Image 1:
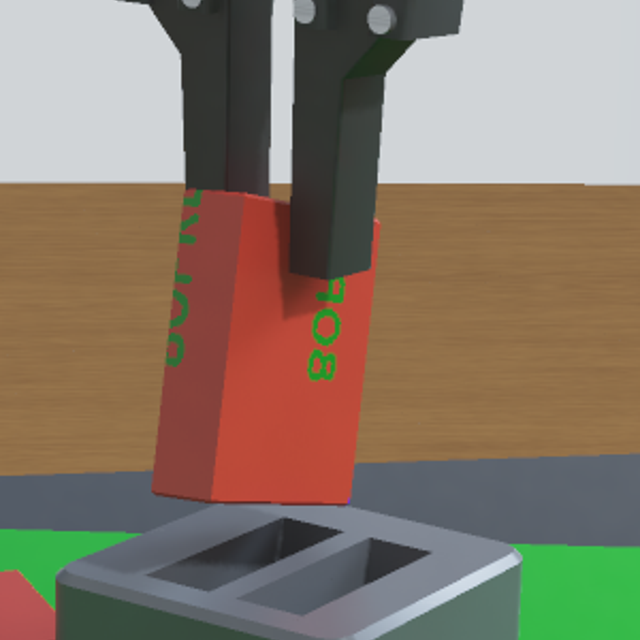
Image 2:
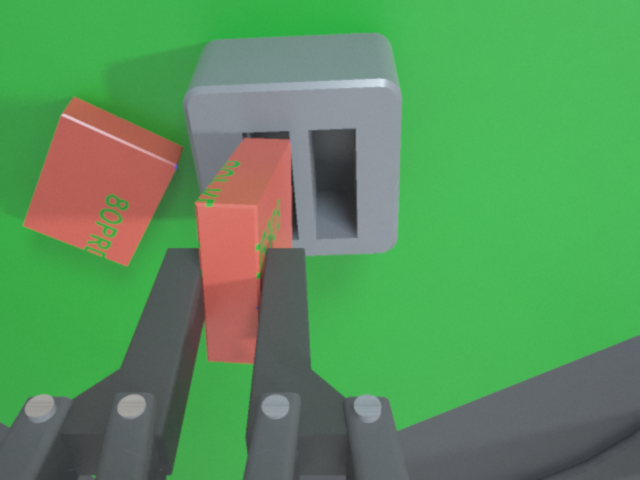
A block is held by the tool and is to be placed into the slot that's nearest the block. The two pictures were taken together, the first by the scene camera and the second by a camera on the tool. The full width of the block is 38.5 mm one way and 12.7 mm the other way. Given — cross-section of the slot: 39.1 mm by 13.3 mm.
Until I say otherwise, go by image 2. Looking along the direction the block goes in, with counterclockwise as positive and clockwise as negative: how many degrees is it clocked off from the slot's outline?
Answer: -3°
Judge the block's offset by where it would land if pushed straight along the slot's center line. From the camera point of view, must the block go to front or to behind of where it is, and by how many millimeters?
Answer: To behind, 1.2 mm
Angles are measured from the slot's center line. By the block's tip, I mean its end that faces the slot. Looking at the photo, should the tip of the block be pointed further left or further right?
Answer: It should be pointed further left.
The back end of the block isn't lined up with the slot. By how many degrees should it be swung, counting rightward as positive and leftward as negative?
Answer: +7°
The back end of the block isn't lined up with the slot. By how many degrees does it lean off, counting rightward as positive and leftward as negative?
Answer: -7°
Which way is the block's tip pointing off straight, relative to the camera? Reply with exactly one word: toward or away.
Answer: away
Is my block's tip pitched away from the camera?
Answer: Yes.
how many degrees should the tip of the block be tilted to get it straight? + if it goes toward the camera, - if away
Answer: +14°
